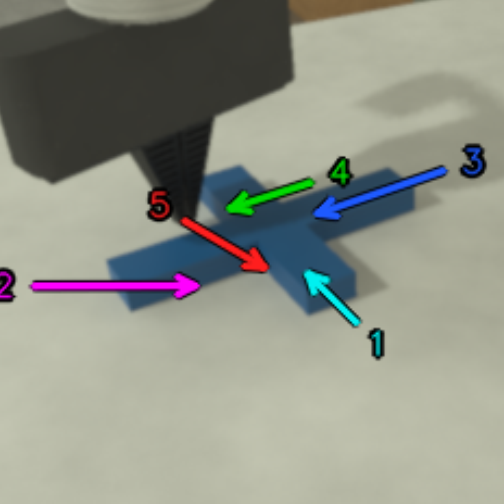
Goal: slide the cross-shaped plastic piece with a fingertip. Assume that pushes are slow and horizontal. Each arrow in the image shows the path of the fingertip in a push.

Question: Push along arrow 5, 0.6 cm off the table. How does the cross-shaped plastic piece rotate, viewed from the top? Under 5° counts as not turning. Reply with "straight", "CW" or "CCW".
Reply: CCW
